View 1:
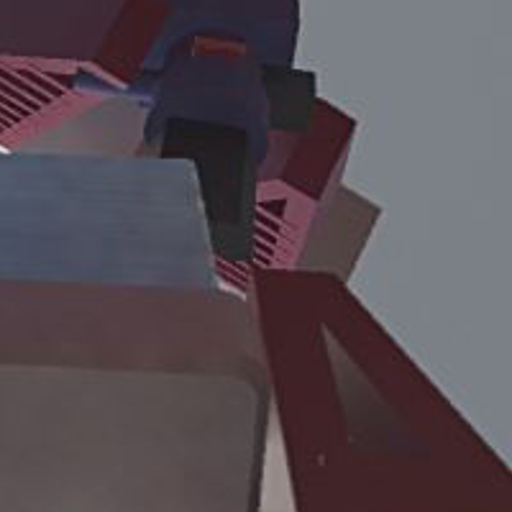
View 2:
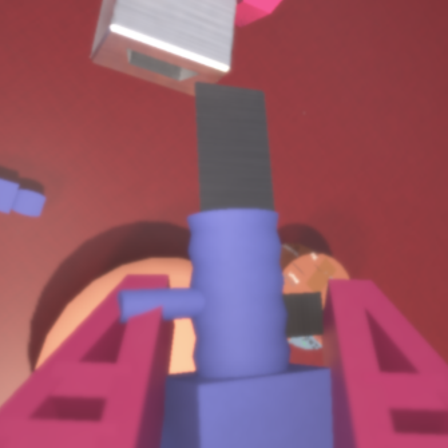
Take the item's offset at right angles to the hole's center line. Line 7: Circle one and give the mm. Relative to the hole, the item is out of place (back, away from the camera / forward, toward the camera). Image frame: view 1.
Back, away from the camera, 4 mm
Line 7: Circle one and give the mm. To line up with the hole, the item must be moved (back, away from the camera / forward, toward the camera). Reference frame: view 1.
Forward, toward the camera, 4 mm
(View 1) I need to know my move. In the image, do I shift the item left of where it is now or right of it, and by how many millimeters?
Left of it, 8 mm
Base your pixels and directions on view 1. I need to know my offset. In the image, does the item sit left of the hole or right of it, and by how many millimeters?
Right of it, 8 mm
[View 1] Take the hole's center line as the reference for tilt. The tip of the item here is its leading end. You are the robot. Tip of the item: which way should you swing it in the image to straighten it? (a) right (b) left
a
